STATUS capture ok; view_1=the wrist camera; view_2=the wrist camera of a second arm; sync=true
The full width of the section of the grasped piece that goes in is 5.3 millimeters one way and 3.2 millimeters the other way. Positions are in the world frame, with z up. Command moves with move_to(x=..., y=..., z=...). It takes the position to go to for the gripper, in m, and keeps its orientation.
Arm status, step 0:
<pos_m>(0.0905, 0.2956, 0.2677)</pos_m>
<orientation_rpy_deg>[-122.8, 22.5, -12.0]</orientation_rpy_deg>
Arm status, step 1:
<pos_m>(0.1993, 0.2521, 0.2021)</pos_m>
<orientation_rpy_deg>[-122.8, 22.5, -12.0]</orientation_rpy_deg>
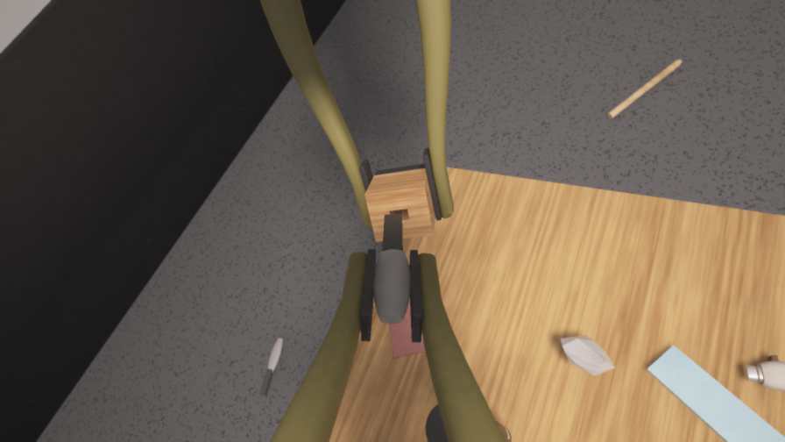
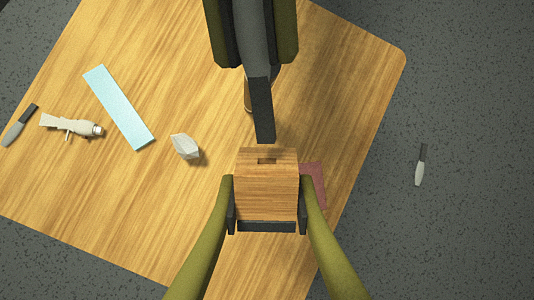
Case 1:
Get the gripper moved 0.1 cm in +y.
move_to(x=0.1993, y=0.2531, z=0.2021)
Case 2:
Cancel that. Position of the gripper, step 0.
(0.0905, 0.2956, 0.2677)
